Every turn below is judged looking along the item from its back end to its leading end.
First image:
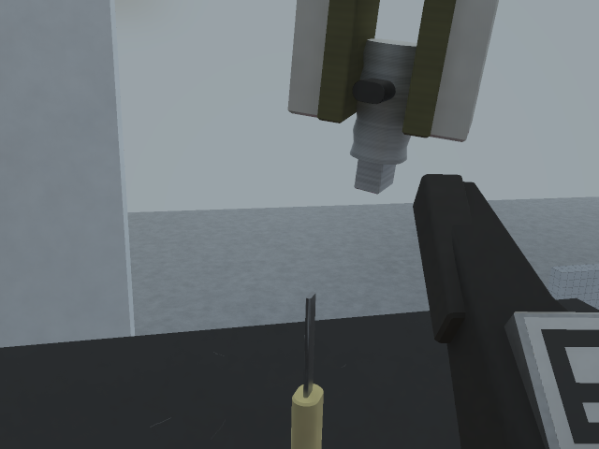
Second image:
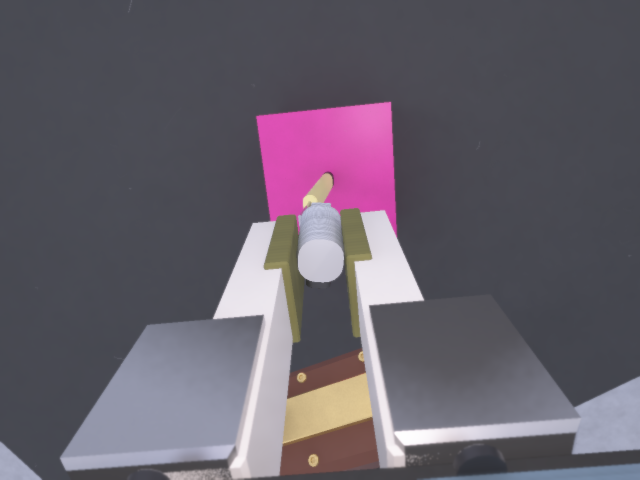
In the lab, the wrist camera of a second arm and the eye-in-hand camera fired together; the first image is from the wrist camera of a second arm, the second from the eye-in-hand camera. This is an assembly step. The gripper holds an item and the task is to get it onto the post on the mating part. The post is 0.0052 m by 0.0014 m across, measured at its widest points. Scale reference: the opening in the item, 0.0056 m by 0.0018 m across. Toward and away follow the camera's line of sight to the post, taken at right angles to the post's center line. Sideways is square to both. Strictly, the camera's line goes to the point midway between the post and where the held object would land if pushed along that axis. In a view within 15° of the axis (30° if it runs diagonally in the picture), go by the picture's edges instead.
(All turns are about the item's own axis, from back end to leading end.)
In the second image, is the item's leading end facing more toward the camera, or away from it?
away
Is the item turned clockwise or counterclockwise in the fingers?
clockwise
